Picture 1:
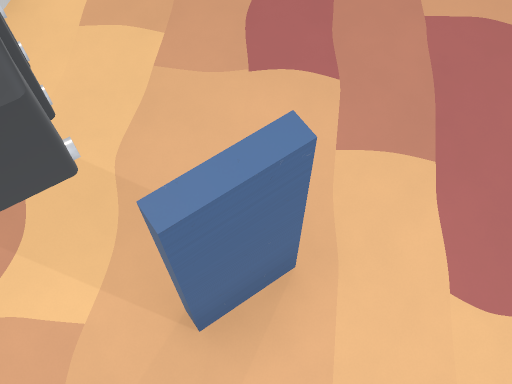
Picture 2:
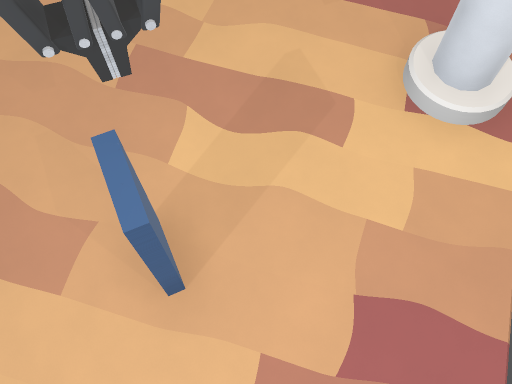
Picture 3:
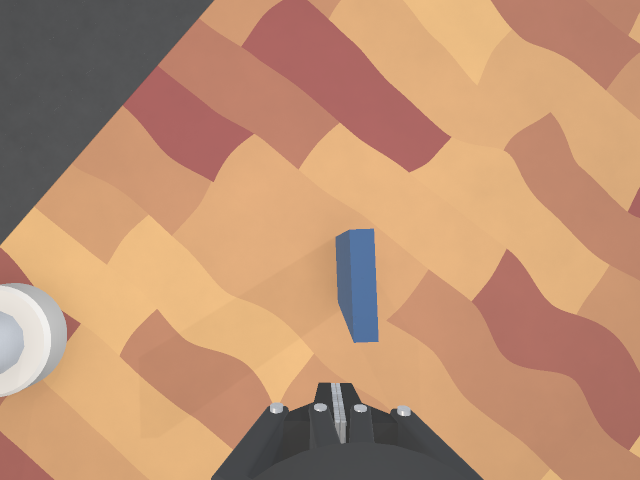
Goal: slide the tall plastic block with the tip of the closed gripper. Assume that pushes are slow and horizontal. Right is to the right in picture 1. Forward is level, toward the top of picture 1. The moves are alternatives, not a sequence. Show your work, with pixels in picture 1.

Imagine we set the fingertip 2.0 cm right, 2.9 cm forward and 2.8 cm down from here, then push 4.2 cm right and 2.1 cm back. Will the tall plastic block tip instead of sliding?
Center of mass: (237, 243)
Path: (136, 134) to (267, 191)
The push is 11.4 cm up, and the edge of the base is 0.7 cm past the center of mass.
Tipping takes table friction over about 0.1, and most tables have more.
Answer: Yes.

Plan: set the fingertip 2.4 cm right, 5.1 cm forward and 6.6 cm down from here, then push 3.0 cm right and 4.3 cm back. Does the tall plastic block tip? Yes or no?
Center of mass: (237, 243)
Path: (171, 139) to (243, 237)
The push is 7.7 cm up, and the edge of the base is 0.6 cm past the center of mass.
Tipping takes table friction over about 0.1, and most tables have more.
Answer: Yes
